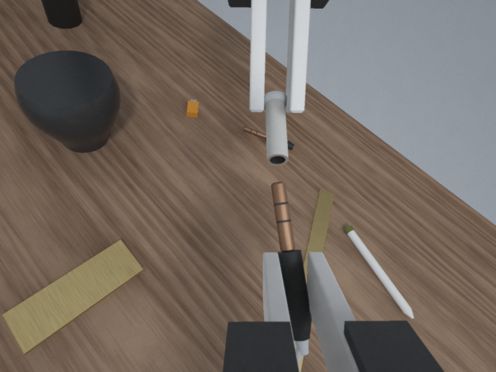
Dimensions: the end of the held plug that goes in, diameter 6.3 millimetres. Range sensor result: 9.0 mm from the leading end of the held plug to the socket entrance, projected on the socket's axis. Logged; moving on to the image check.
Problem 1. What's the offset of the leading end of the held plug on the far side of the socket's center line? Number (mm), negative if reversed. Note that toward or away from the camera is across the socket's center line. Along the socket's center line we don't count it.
4.0

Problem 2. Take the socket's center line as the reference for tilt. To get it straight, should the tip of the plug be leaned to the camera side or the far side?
Lean it 21.1° to the far side.

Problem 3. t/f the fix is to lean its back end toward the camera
true

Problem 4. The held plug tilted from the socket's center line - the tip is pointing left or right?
left

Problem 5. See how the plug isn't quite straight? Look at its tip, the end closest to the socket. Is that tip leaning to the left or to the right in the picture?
Left

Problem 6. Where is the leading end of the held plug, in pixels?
(277,182)

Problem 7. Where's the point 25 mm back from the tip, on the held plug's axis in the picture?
(286,239)

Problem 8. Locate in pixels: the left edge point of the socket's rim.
(269,160)

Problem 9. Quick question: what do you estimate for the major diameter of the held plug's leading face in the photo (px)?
10

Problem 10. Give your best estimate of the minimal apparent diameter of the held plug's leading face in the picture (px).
1

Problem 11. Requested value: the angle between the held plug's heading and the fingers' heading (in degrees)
69.5

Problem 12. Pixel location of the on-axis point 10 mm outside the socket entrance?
(278,180)

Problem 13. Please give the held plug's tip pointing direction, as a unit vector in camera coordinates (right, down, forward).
[-0.14, -0.98, 0.12]

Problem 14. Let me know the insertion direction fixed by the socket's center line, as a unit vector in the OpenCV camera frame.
[0.00, -0.89, 0.46]

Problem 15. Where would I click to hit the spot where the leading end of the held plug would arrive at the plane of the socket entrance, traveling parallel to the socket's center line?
(276,164)
